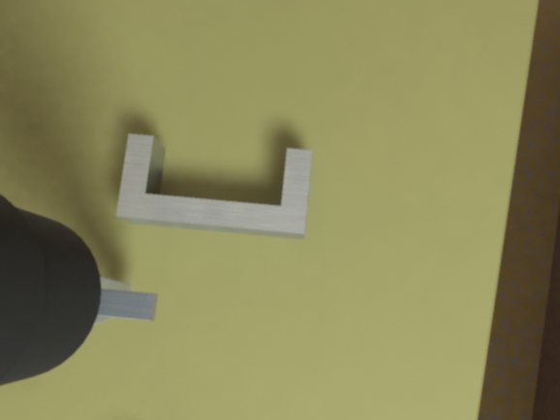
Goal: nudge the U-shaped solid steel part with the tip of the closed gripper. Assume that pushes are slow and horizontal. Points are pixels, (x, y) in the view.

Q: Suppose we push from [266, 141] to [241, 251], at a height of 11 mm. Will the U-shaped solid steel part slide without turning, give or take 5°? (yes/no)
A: no

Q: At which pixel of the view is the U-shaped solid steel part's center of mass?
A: [217, 200]

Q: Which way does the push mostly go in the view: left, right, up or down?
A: down
